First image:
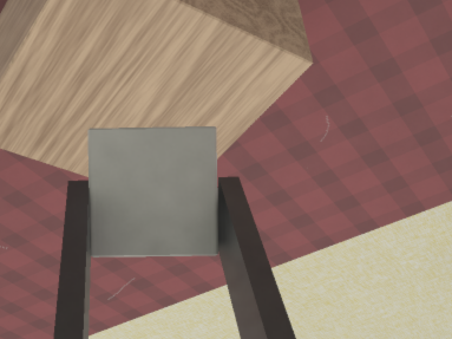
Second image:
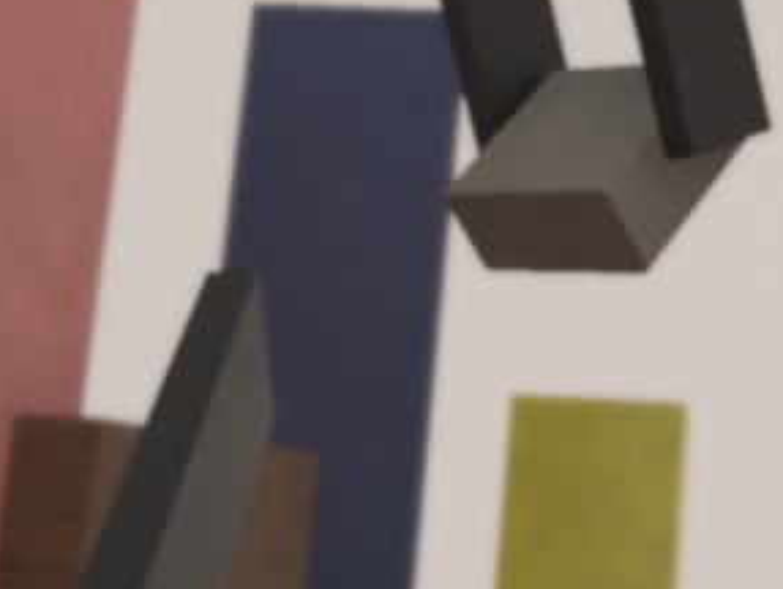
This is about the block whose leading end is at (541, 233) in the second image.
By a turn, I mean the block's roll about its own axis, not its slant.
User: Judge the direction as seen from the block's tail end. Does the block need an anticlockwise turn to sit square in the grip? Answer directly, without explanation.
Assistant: no
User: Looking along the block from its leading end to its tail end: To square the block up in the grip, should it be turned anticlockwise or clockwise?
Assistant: anticlockwise
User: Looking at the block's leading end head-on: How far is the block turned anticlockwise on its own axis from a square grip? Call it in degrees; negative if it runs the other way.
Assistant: -7
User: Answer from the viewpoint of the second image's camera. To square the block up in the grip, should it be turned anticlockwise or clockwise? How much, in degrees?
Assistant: 7° anticlockwise
